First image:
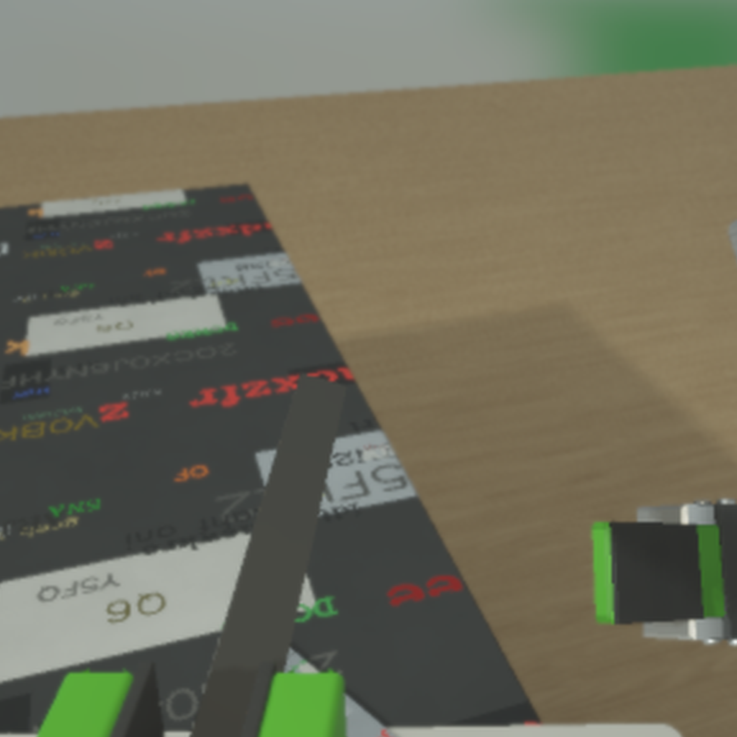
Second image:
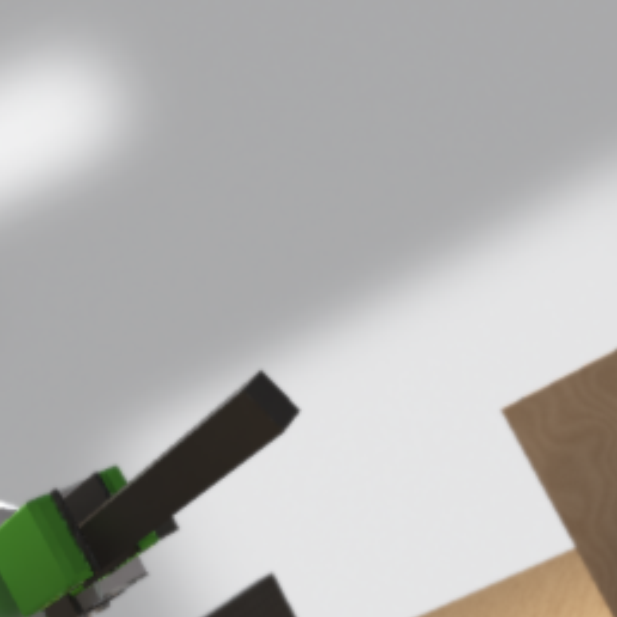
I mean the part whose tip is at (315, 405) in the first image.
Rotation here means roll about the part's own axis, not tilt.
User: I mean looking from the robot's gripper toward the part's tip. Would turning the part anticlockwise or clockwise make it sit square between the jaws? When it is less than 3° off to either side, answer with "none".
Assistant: Anticlockwise
